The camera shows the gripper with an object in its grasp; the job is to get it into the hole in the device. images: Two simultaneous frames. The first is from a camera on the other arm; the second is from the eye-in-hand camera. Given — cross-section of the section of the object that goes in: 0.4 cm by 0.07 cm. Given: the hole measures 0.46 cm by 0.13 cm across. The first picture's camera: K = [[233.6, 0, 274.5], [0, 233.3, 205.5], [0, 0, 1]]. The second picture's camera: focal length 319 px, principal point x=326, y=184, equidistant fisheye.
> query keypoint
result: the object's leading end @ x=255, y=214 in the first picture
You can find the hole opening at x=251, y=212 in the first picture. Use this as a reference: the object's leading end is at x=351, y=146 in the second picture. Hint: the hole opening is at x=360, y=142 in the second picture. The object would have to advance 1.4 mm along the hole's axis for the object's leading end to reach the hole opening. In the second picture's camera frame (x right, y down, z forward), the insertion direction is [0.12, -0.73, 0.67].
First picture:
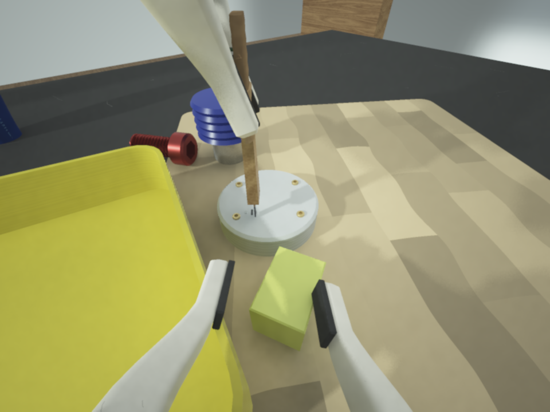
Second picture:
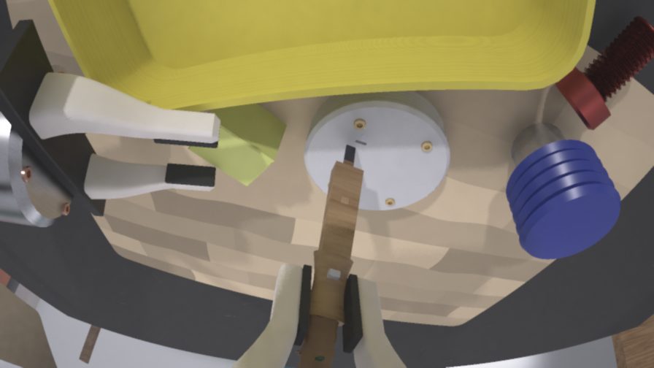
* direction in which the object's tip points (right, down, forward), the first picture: [0.00, 0.67, 0.74]
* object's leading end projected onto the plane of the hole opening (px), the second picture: x=351, y=144
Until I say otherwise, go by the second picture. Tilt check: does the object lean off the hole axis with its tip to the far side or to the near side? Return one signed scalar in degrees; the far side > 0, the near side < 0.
+1
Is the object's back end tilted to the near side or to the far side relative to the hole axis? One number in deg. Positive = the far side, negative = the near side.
-1
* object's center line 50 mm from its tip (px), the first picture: x=247, y=131
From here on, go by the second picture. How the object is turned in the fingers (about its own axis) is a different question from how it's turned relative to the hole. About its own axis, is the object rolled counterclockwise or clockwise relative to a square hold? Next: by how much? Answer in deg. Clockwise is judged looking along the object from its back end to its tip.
Can't tell exactly from this view: somewhere between 28° clockwise and 2° counterclockwise. I'd look again from closer, or from another side.
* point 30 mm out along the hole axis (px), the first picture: x=247, y=168
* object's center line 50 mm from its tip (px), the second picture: x=332, y=264
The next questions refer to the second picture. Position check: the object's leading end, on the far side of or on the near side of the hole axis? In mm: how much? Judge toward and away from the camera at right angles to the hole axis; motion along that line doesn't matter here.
far side, 1 mm
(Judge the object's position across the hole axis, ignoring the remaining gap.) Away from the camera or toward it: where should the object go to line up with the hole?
Toward it
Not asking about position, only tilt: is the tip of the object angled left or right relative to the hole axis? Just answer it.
right
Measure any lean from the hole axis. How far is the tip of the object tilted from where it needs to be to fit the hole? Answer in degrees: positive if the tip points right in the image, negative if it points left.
+2°
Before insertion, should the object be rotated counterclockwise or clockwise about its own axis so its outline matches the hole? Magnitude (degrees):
Unclear from this view: somewhere between 11° clockwise and 19° counterclockwise. I'd look again from closer, or from another side.
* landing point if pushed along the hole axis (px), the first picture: x=255, y=216
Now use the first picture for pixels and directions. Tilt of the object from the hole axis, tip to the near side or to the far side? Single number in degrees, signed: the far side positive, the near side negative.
+2
